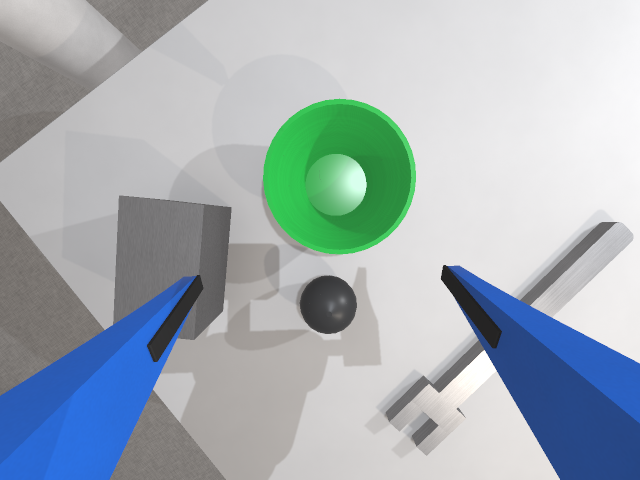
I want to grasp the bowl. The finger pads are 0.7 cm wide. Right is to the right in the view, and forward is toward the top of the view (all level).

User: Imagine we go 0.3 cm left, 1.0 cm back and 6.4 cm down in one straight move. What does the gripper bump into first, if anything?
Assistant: Nothing
